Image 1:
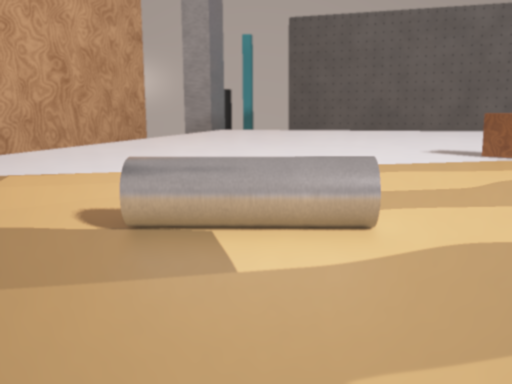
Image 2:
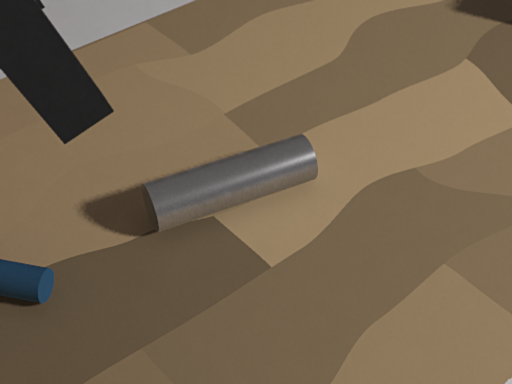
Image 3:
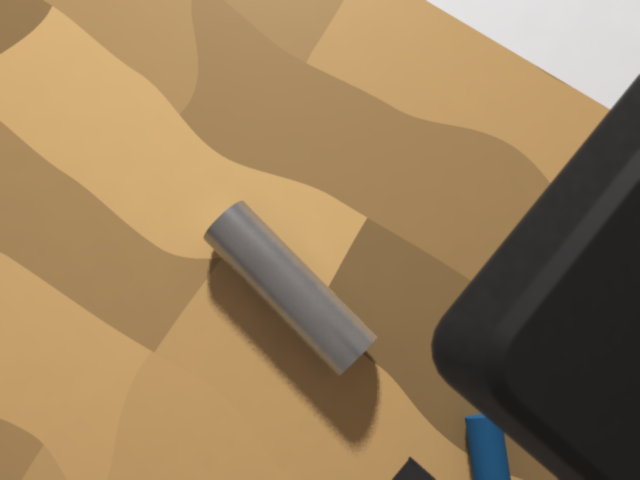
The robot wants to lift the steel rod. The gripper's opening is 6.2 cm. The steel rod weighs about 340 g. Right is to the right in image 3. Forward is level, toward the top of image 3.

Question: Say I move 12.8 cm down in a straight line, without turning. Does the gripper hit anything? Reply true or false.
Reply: true
